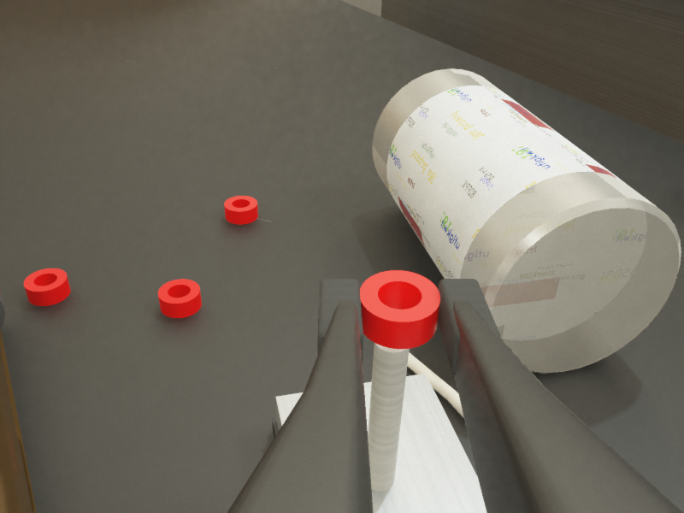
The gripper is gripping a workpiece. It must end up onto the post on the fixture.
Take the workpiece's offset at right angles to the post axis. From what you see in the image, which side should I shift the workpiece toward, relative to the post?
The left
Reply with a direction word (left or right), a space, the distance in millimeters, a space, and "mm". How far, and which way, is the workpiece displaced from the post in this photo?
right 0.7 mm
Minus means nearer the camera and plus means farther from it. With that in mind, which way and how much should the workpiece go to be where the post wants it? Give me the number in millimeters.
+5.0 mm
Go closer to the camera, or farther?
Farther.
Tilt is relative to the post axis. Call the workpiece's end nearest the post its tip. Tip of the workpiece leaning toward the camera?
No
